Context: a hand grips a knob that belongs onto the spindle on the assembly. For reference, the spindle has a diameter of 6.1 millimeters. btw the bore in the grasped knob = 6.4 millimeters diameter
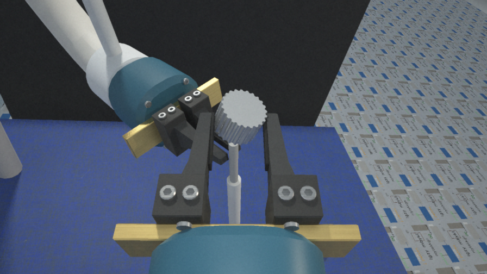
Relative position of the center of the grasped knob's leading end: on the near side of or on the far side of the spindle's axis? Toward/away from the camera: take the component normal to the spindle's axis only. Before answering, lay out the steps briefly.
Leading end at x=234, y=126, spindle at x=233, y=142
Gap along the axis ≈ 32.6 mm
Pushed straight on, it lands at x=235, y=160
Its miss has a component of 18.0 px to the near side
Scale that way ≈ 1.36 px/mm
Offset = 18.0 / 1.36 = 13.2 mm
Answer: near side
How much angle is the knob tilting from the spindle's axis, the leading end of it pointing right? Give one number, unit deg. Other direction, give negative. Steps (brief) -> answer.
Leading end at x=234, y=126
10 mm back along its center line: x=241, y=114
If it were straight, that would be at x=234, y=113
The difference has a component of 6.5 px right
At about 2.06 px/mm, that's 6.5 / 2.06 = 3.2 mm
Its rear end leans asin(3.2 / 10) = 19° that way, so its leading end points left
Answer: -19
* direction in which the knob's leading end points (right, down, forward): [-0.33, 0.54, 0.77]
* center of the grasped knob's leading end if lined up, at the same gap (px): x=232, y=106
